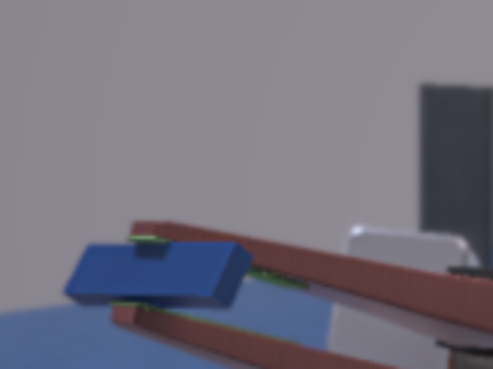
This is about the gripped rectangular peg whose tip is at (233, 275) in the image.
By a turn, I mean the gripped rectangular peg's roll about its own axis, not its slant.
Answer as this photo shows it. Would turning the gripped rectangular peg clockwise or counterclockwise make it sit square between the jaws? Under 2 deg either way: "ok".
counterclockwise
